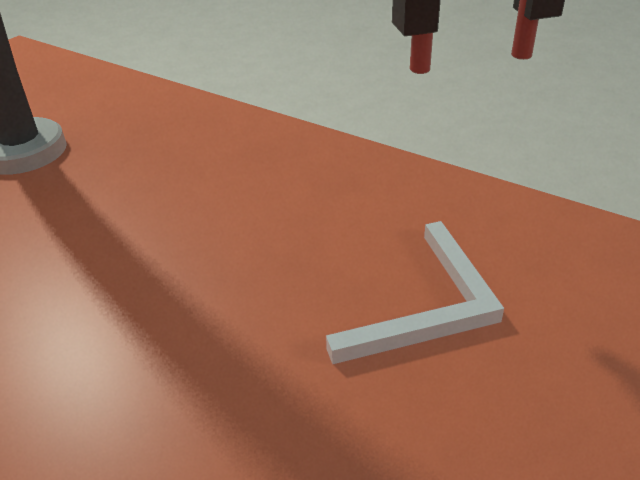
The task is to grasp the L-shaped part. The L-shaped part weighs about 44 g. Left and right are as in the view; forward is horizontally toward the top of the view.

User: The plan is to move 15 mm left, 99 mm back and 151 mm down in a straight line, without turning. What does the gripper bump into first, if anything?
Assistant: The L-shaped part
